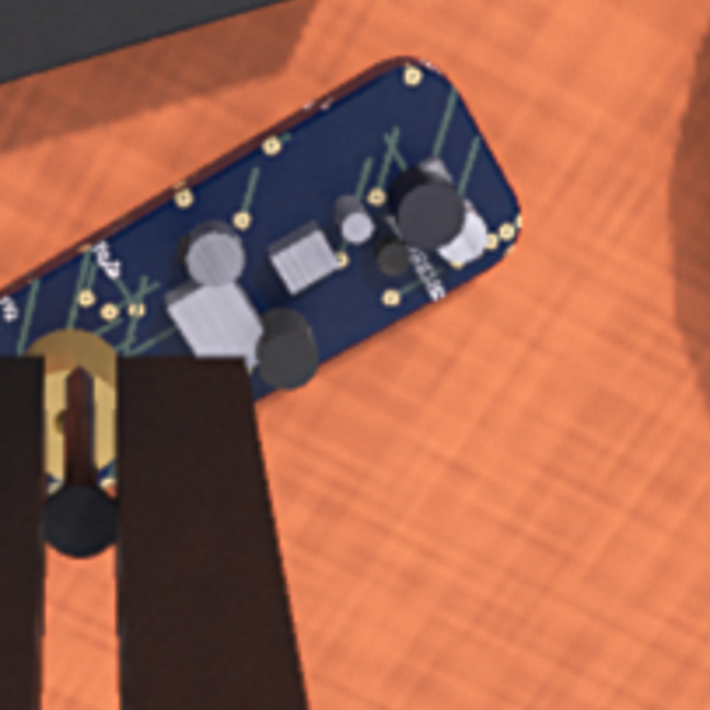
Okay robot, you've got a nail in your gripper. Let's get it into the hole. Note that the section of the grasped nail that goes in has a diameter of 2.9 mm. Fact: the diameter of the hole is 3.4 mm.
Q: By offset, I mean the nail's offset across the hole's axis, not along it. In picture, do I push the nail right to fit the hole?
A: No

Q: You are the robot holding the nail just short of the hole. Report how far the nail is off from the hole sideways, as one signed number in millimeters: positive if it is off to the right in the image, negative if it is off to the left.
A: +0.9 mm

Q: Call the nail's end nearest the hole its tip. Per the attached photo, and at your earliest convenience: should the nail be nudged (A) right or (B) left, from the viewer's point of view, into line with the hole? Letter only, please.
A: B

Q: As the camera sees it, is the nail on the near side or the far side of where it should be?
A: the near side

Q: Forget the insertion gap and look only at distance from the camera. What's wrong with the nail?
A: Too close to the camera.

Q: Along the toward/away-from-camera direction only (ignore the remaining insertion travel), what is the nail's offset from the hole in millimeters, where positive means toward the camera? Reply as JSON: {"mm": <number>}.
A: {"mm": 11.2}
